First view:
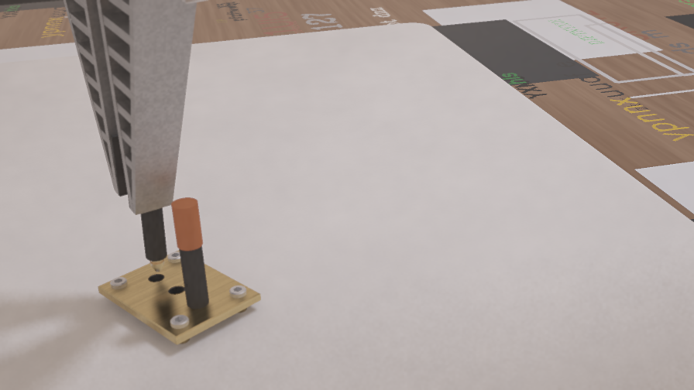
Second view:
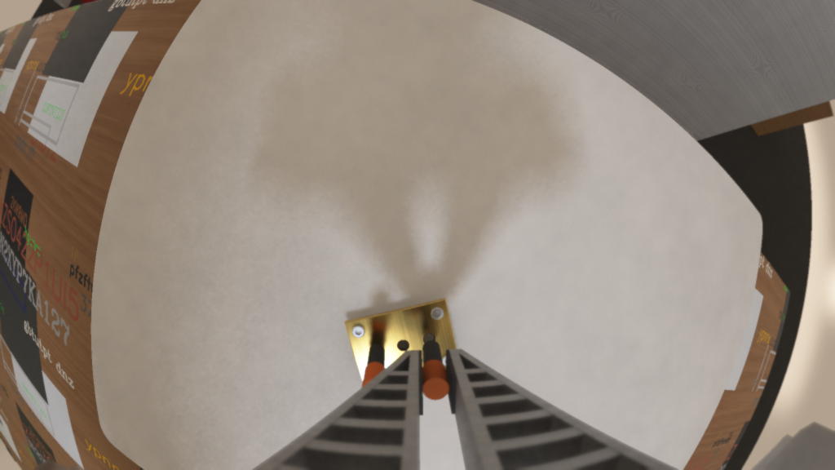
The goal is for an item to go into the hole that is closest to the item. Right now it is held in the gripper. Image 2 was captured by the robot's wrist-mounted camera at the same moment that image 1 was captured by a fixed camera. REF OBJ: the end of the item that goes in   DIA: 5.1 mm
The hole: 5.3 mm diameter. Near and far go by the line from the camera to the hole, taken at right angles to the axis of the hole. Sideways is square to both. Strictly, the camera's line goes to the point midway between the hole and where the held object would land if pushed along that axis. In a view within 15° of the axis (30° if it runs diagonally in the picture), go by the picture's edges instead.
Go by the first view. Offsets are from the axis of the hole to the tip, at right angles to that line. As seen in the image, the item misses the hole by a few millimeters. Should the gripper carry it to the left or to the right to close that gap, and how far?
To the left, 1 mm
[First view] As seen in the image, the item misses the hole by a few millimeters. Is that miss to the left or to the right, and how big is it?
To the right, 1 mm
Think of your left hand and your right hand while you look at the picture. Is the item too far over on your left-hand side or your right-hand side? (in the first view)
It's too far over on the right-hand side.
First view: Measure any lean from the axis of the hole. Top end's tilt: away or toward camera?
toward
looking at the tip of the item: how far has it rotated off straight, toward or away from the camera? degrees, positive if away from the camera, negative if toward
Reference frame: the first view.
+5°
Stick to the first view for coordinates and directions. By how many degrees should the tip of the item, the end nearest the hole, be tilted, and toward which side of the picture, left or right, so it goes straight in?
2° to the right
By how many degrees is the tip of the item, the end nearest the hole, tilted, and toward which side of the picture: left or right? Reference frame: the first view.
2° to the left
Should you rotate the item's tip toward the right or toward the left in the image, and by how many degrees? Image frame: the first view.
Toward the right, 2°
